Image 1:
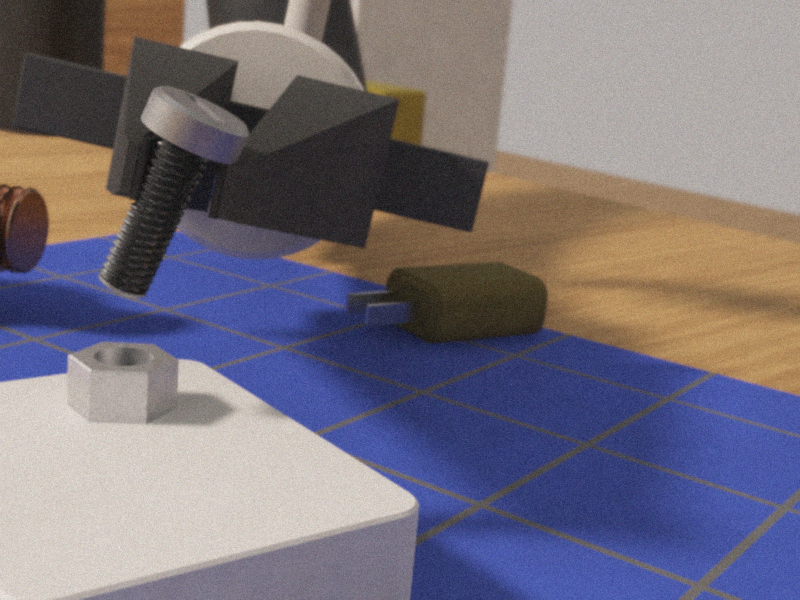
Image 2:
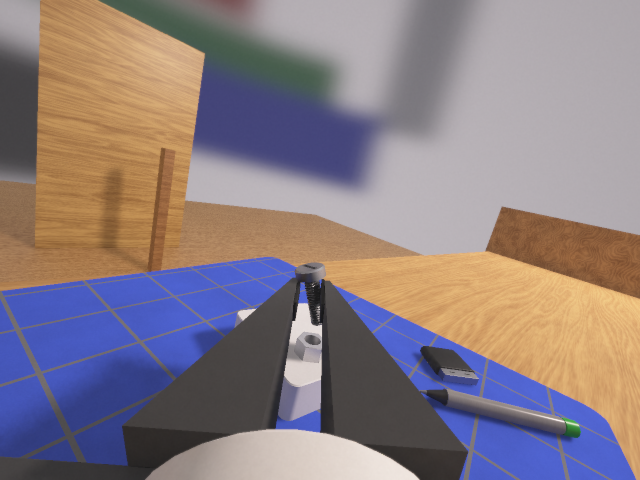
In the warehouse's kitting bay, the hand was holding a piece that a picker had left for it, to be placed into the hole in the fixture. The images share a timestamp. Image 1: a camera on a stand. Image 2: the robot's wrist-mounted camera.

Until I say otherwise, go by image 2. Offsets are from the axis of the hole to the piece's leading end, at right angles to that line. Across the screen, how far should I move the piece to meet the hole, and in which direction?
1 mm to the left

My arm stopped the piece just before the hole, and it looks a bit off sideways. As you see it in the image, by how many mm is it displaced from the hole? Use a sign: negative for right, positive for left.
-1 mm

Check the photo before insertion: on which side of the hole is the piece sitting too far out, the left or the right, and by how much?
The right, 1 mm

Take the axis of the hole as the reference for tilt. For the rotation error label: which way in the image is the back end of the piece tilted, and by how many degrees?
Left, 22°

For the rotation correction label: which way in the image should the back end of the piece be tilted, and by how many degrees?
Right, 22°

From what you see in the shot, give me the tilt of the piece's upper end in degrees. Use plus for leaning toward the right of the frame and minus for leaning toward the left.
-22°
